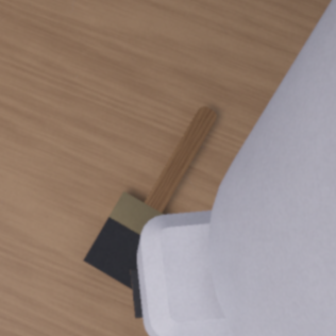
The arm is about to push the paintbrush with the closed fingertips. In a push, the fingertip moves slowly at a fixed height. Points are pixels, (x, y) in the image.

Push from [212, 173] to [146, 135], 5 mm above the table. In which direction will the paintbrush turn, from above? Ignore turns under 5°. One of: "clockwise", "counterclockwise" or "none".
counterclockwise

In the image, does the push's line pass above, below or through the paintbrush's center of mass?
Above it

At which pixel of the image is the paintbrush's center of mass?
[149, 213]

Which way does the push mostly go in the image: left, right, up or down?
left
